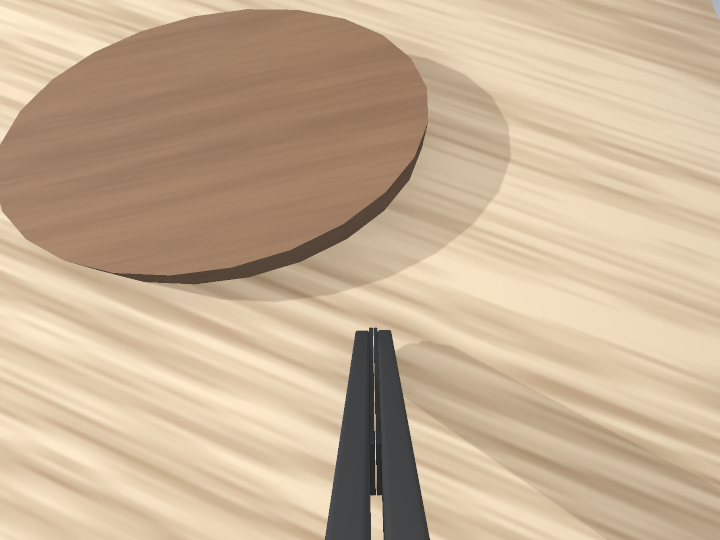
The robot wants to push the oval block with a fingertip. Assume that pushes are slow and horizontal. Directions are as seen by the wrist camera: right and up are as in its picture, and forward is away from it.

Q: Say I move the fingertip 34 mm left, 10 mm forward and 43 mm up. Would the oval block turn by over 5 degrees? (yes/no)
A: no

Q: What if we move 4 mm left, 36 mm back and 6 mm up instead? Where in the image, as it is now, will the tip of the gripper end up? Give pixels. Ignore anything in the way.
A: (362, 353)
